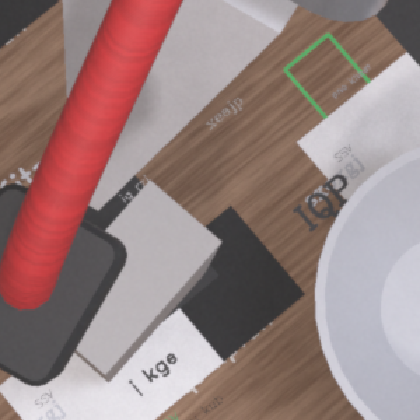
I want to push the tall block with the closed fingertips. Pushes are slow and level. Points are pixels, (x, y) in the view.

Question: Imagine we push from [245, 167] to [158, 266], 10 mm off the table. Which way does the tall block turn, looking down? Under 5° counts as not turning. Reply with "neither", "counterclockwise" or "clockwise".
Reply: neither
